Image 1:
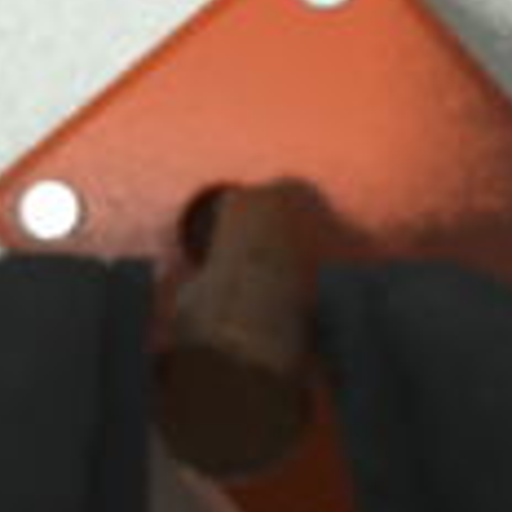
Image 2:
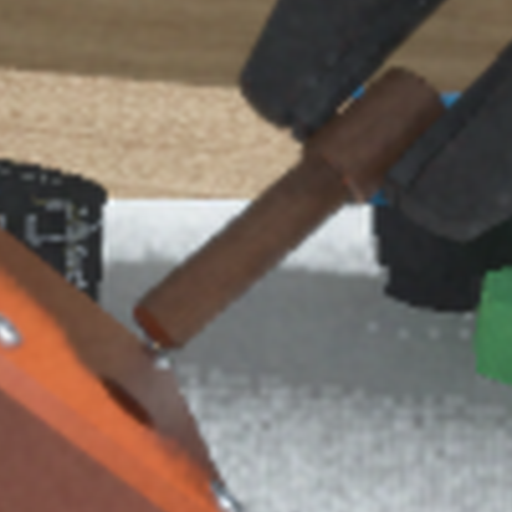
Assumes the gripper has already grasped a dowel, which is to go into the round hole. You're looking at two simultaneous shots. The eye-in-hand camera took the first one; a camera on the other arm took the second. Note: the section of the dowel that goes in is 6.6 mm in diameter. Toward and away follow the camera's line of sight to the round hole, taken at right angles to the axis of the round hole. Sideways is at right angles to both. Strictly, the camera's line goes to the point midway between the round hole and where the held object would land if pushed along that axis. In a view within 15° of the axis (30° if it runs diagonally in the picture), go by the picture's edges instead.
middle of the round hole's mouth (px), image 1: [226, 229]
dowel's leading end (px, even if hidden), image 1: [264, 222]
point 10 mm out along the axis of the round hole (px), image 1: [215, 223]
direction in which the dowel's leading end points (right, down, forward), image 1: [0.11, -0.11, 0.99]
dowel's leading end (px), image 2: [148, 334]
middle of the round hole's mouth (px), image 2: [127, 401]
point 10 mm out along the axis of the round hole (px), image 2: [196, 331]
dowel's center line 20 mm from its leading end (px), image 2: [297, 205]
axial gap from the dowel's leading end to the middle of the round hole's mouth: 0.64 cm
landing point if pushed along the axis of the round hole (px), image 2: [105, 378]
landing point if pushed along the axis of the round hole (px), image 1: [268, 226]

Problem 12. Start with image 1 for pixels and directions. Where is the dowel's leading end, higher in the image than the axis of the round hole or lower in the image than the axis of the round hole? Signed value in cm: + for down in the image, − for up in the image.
-0.02

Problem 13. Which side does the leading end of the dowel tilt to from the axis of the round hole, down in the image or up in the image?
up

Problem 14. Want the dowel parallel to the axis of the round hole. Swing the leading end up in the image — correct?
no

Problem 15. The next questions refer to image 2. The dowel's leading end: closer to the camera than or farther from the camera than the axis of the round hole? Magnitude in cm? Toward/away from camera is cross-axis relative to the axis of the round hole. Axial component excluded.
0.07 cm farther

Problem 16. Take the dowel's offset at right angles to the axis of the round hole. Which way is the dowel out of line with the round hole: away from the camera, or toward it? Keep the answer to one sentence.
It is out of line away from the camera.
